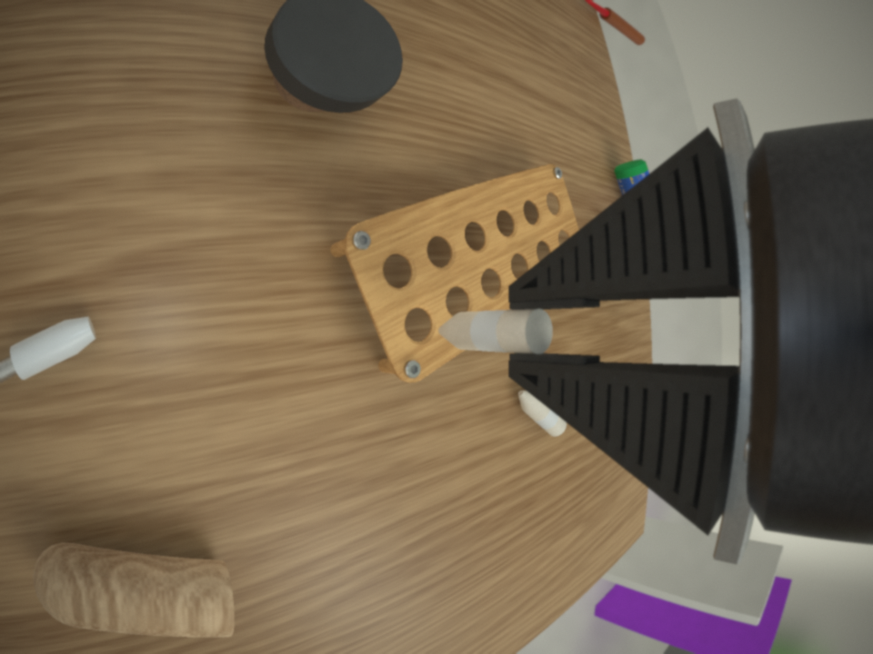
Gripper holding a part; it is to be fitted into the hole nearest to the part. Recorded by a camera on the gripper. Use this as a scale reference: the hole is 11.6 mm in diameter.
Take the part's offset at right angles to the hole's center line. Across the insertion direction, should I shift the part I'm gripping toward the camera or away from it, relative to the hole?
I should shift it away from the camera.

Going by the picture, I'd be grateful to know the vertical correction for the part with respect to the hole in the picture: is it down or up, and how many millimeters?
Up, 2 mm

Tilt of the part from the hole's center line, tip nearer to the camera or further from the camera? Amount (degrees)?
0°

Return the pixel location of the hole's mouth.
(420, 324)

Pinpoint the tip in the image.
(441, 330)

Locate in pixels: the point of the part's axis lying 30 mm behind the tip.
(515, 331)

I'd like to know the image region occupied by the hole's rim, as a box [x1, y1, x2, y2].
[406, 307, 433, 341]

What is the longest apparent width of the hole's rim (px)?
34 px

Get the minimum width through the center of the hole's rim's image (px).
28 px

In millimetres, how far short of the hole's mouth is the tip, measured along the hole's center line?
13 mm

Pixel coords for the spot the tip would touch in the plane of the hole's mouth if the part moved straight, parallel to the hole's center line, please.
(417, 330)
